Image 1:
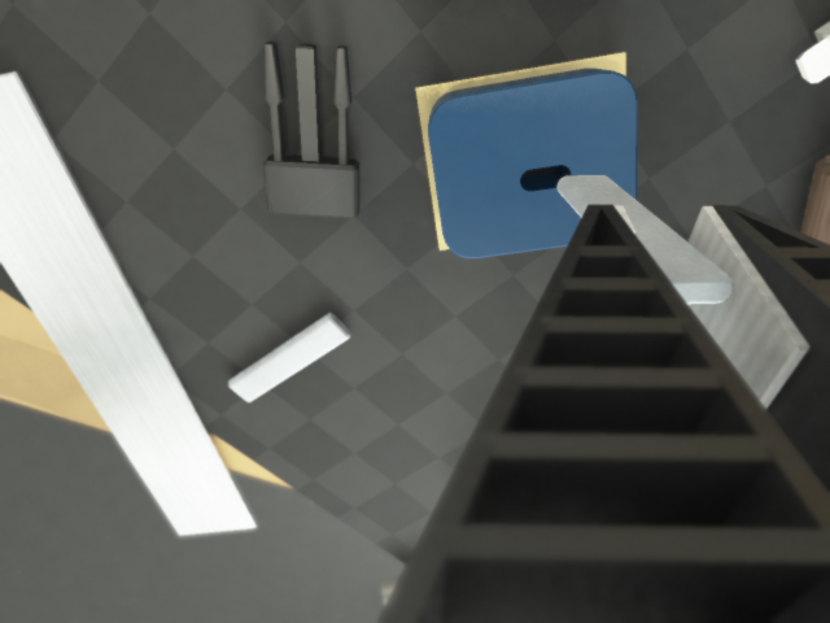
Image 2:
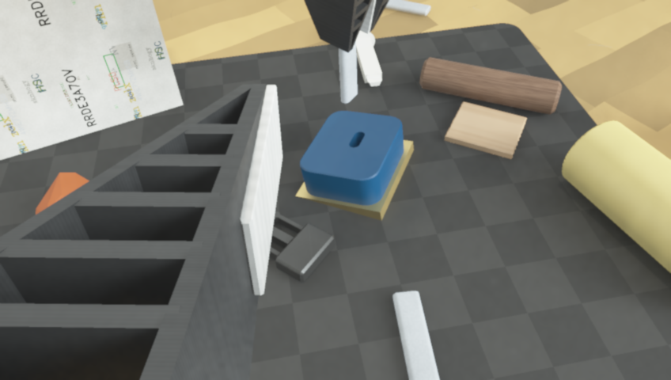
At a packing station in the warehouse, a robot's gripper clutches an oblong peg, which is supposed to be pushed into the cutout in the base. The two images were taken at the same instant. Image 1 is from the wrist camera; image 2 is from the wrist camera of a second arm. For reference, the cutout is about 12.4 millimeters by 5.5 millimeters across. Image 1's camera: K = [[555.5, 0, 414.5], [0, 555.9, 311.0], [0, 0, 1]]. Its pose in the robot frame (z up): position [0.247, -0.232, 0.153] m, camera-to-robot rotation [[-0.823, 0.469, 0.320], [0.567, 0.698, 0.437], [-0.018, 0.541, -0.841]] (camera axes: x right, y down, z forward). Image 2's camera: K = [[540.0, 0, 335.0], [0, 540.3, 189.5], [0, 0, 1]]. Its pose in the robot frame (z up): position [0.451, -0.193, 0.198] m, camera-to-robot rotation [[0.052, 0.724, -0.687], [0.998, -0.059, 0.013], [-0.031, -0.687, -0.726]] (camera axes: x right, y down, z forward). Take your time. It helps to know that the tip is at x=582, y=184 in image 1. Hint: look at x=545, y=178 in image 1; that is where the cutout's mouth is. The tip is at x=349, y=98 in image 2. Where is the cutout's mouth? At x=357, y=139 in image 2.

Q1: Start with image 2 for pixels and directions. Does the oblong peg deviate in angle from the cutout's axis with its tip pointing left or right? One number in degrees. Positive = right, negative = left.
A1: -5.9

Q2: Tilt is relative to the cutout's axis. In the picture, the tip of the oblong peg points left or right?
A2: left

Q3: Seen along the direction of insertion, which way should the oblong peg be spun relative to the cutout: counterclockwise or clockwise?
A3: It should be spun counterclockwise.

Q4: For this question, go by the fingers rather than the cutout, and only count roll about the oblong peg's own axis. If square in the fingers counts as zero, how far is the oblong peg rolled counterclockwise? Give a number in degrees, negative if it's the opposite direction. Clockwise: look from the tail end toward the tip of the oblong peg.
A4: 0.3

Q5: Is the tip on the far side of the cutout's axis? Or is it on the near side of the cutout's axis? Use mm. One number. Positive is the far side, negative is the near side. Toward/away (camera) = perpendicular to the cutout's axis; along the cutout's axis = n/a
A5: 5

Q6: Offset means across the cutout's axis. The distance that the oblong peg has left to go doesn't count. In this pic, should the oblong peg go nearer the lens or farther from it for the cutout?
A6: Nearer

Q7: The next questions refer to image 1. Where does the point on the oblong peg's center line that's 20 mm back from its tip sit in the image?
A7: x=617, y=217

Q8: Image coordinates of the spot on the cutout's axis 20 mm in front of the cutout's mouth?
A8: x=561, y=198

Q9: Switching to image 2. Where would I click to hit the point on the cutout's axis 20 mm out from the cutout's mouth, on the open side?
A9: x=351, y=106

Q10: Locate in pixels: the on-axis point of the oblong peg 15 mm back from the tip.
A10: x=348, y=70

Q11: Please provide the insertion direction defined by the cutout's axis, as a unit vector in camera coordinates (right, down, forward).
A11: [0.15, 0.71, 0.68]

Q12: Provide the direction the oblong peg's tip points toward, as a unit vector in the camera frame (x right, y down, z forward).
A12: [0.05, 0.74, 0.67]

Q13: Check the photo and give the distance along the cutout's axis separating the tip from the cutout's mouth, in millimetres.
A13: 21

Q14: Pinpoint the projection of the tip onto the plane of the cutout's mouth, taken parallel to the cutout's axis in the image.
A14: x=354, y=133

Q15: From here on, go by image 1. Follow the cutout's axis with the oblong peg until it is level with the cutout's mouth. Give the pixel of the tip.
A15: x=562, y=164
